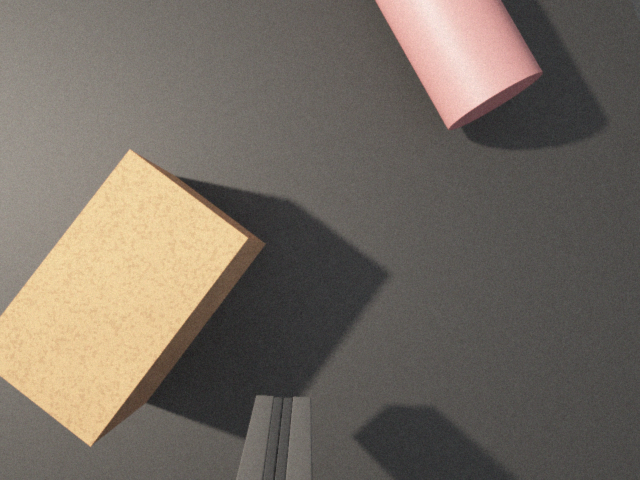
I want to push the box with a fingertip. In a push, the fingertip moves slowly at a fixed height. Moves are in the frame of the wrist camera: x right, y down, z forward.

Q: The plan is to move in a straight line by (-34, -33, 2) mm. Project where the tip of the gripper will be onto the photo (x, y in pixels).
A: (168, 300)

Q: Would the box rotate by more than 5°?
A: Yes.
